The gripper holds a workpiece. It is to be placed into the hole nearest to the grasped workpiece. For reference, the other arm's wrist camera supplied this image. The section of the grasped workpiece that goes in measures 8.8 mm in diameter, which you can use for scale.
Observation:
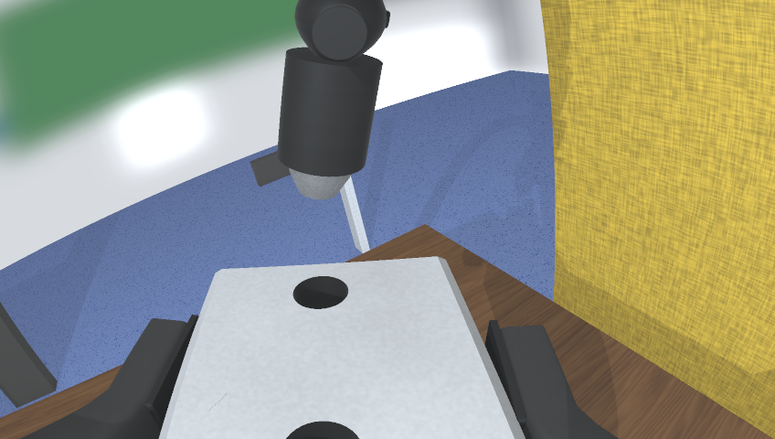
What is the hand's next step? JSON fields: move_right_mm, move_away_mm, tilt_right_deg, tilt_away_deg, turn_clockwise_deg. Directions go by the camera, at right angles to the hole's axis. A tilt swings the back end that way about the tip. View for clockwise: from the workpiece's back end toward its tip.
{"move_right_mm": -1.0, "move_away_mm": -0.9, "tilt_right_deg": -9, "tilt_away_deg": 6, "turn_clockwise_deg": 0}
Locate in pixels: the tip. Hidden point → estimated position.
[317, 189]
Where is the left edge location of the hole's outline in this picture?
[292, 294]
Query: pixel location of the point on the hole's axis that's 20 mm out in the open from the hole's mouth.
[309, 174]
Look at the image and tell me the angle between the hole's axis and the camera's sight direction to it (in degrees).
54
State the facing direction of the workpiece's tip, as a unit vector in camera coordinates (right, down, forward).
[-0.17, 0.84, 0.51]
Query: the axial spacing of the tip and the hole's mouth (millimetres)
17
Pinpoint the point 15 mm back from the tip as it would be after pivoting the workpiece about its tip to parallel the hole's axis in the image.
[311, 85]
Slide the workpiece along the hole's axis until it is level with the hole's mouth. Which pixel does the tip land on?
[326, 287]
